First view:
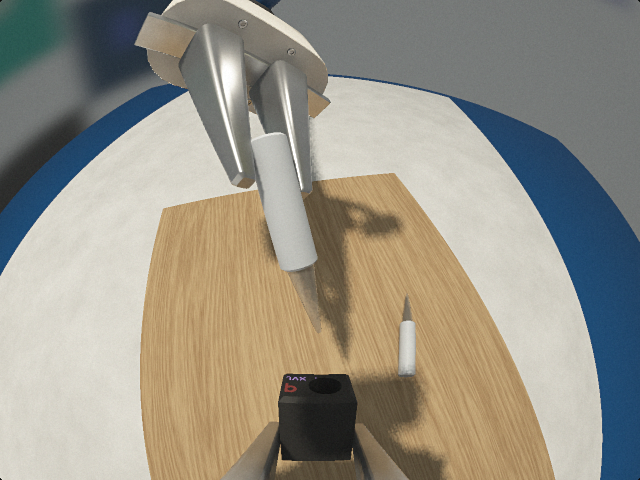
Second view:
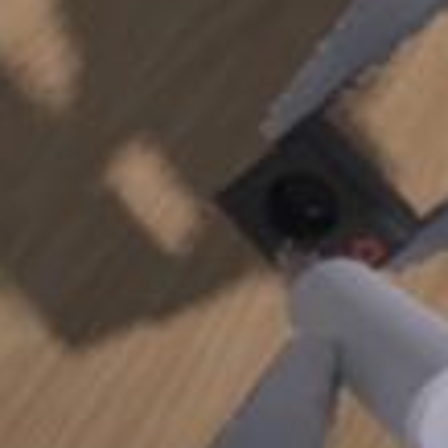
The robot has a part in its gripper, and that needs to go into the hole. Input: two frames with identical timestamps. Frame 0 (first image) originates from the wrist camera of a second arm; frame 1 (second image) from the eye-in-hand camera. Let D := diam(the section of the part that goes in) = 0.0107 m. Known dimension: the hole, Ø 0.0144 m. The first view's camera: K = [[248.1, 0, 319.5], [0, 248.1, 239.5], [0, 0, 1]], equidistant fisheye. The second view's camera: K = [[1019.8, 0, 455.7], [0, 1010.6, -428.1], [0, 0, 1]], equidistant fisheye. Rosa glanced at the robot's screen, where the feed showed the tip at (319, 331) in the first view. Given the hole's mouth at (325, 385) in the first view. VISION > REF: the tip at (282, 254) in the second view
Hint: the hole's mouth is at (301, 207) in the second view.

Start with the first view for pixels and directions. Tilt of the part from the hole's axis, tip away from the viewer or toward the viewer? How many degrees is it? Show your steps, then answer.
If it were straight, the part would be seen about 72° from end-on
It's seen about 57° from end-on
Its rear end leans 72 - 57 = 15° toward the viewer, so its tip points away from the viewer
Final answer: away, 15°

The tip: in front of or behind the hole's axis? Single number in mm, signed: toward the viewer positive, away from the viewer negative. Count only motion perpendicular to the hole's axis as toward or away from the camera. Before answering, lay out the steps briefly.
Tip at (319, 331), hole at (325, 385)
Gap along the axis ≈ 24.2 mm
Pushed straight in, it lands at (317, 382)
Its miss has a component of 3.3 px away from the viewer
Scale that way ≈ 1.11 px/mm
Offset = 3.3 / 1.11 = 3.0 mm
Final answer: -3.0

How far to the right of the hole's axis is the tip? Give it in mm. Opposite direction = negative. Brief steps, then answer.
Tip at (319, 331), hole at (325, 385)
Gap along the axis ≈ 24.2 mm
Pushed straight in, it lands at (317, 382)
Its miss has a component of 7.5 px to the left
Scale that way ≈ 2.32 px/mm
Offset = 7.5 / 2.32 = 3.2 mm
Final answer: -3.2

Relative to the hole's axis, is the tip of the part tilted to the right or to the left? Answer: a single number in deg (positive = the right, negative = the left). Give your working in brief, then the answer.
Tip at (319, 331)
50 mm back along its center line: (285, 212)
If it were straight, that would be at (322, 209)
The difference has a component of 33.9 px to the left
At about 2.64 px/mm, that's 33.9 / 2.64 = 12.8 mm
Its rear end leans asin(12.8 / 50) = 15° that way, so its tip points to the right
Final answer: 15

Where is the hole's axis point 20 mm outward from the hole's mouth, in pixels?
(326, 343)

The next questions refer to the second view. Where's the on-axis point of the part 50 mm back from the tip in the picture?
(384, 346)

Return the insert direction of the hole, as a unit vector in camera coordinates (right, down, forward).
[-0.03, 0.45, 0.89]

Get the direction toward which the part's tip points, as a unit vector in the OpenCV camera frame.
[-0.39, 0.38, 0.84]

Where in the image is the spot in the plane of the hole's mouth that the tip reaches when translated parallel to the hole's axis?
(299, 229)

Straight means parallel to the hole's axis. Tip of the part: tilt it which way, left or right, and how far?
22° to the right

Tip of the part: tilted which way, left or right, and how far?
22° to the left
